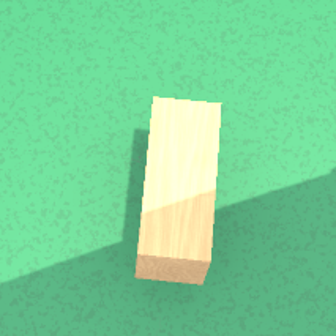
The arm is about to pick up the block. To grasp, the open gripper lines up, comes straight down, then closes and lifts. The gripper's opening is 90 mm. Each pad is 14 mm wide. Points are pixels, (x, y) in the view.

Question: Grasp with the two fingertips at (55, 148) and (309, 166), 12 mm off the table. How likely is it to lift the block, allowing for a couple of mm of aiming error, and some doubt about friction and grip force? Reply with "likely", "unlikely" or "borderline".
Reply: likely
